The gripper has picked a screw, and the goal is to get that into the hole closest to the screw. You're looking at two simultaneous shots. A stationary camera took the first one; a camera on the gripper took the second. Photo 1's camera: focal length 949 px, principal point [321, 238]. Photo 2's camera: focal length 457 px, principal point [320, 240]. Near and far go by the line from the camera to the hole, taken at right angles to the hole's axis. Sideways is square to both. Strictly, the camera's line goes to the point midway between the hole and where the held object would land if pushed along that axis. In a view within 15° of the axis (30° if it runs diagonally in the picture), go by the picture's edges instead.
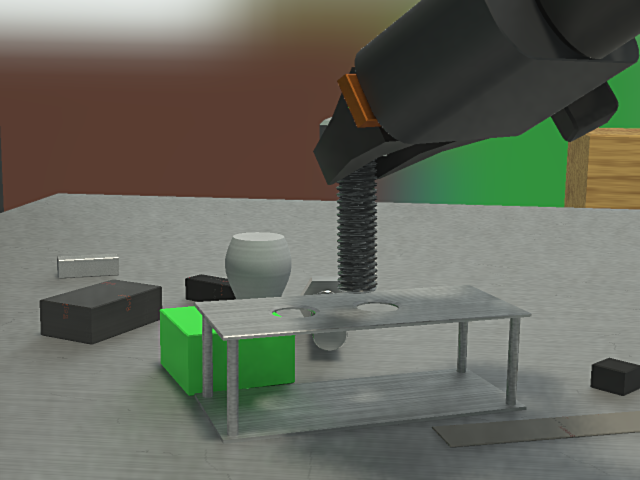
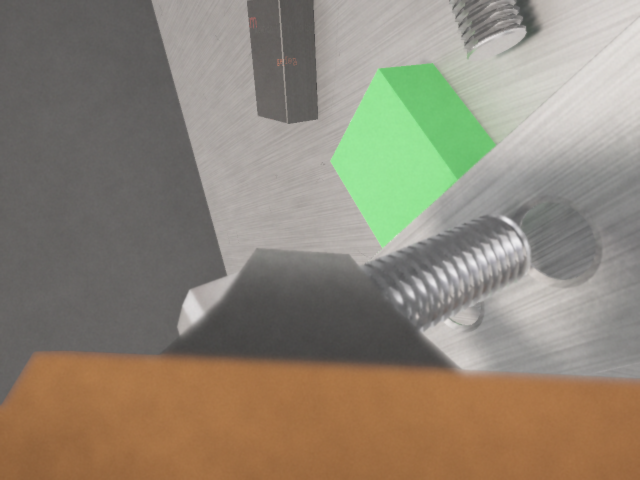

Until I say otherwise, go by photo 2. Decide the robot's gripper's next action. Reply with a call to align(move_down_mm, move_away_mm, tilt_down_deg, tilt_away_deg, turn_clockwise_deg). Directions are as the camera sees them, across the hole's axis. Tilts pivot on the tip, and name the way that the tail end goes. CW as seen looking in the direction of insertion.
align(4.0, -9.1, -2, -2, 0)
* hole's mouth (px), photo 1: [377, 305]
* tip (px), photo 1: [357, 288]
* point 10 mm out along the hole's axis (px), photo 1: [378, 285]
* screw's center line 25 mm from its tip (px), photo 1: [357, 238]
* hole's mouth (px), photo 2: [552, 242]
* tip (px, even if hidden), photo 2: [500, 247]
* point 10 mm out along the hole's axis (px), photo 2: [528, 253]
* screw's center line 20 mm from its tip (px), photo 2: [446, 272]
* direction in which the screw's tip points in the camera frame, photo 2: [0.84, -0.30, 0.46]
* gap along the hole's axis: 7.6 mm
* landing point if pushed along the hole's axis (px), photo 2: [518, 240]
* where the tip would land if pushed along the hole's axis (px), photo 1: [357, 304]
